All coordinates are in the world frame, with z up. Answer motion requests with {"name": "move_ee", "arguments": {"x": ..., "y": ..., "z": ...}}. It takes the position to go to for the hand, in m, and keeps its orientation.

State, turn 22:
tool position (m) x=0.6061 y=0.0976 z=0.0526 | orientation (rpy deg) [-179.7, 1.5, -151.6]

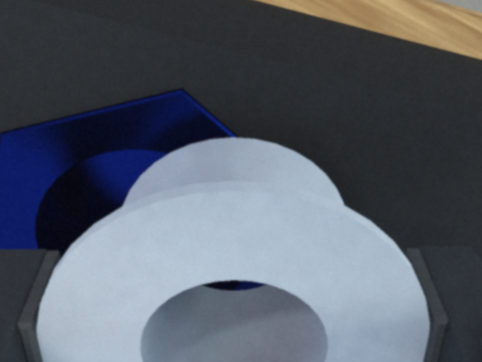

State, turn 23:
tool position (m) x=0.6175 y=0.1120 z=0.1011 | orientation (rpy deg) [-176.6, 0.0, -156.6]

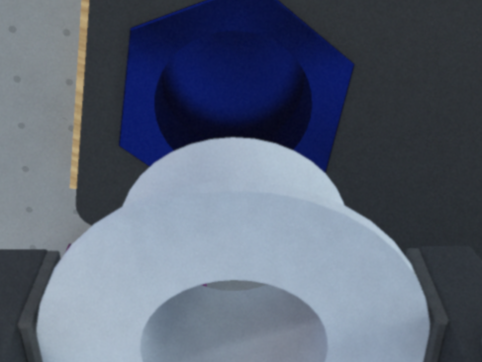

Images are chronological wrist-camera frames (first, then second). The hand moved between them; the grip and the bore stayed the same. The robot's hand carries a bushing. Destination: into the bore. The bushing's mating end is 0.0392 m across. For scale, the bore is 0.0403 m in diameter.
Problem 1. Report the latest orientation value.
[-176.6, 0.0, -156.6]
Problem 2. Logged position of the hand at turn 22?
x=0.6061 y=0.0976 z=0.0526
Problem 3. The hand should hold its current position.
{"name": "move_ee", "arguments": {"x": 0.6175, "y": 0.1120, "z": 0.1011}}
